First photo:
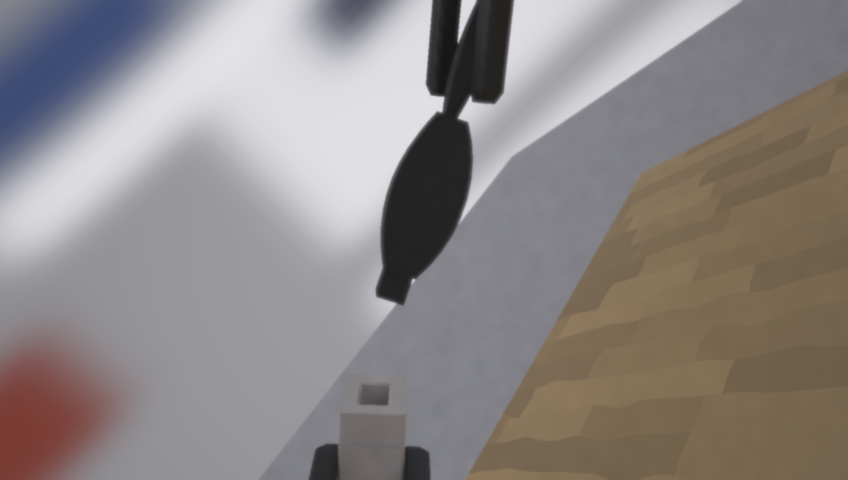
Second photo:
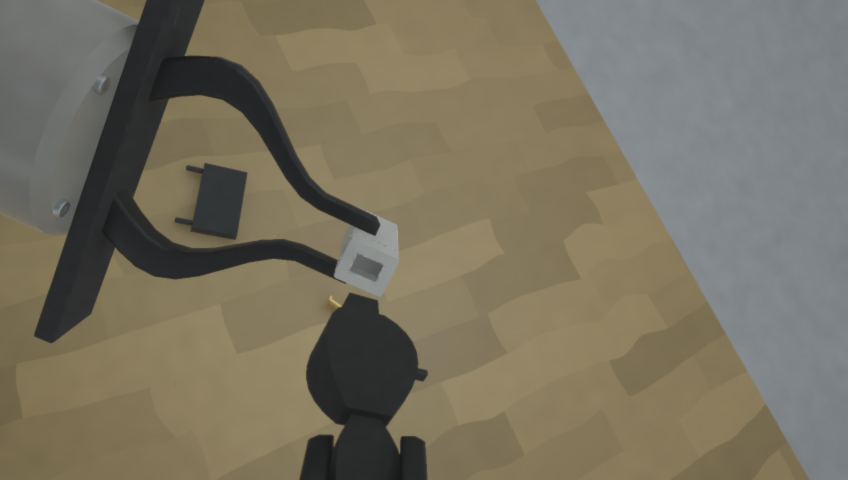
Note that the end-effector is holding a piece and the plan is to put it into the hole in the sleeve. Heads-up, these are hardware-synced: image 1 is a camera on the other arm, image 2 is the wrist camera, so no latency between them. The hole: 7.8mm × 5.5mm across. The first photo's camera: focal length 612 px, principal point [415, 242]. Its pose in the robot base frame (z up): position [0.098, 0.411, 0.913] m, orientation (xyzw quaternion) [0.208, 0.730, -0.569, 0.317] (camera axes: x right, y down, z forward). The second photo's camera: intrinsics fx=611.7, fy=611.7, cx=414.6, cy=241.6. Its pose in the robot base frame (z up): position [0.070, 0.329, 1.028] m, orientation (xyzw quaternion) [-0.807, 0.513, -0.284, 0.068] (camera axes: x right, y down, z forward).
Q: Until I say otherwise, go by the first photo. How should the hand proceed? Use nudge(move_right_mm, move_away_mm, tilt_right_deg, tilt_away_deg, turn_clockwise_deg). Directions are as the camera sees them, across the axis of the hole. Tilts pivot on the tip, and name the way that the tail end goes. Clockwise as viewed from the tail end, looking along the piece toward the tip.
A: nudge(-2.1, 0.1, -17, -12, 2)
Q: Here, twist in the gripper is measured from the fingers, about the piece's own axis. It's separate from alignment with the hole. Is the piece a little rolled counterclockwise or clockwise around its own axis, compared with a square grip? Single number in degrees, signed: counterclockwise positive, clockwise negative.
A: -23.1
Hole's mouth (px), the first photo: [374, 393]
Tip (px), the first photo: [388, 298]
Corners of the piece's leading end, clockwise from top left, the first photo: [374, 290], [401, 299], [403, 306], [375, 296]
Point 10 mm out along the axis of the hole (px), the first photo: [375, 345]
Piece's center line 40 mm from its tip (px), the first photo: [459, 88]
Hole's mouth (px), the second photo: [366, 268]
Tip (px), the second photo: [359, 303]
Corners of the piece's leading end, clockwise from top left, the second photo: [349, 291], [378, 299], [369, 314], [341, 306]
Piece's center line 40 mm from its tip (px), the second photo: [365, 446]
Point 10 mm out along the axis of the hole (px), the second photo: [365, 281]
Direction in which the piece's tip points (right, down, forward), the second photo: [-0.10, -0.61, 0.78]
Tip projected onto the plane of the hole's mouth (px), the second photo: [363, 274]
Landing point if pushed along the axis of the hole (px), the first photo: [385, 393]
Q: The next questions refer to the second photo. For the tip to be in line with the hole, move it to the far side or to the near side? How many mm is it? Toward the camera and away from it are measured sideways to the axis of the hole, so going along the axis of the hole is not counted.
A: Near side, 2.0 mm
